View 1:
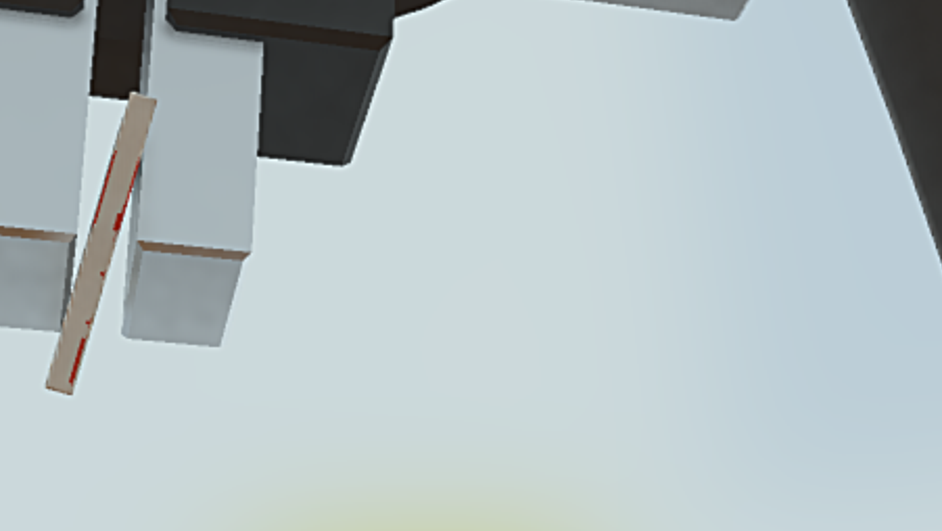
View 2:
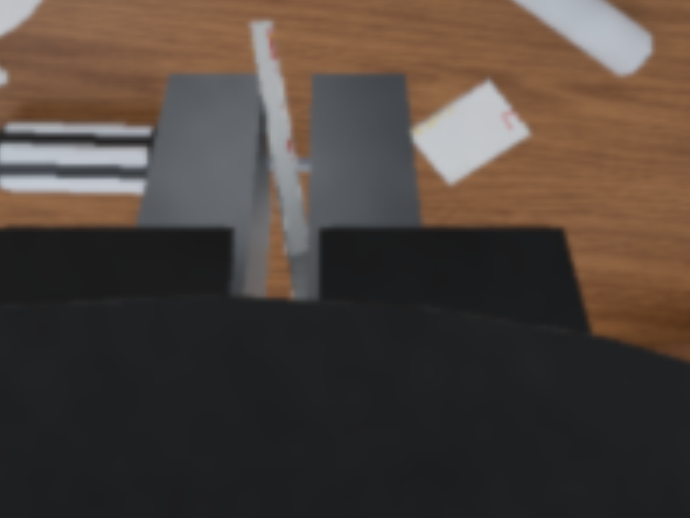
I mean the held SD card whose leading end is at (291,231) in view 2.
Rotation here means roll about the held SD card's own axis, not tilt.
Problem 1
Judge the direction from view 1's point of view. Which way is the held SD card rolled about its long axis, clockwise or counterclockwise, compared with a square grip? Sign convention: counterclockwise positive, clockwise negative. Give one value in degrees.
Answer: -11
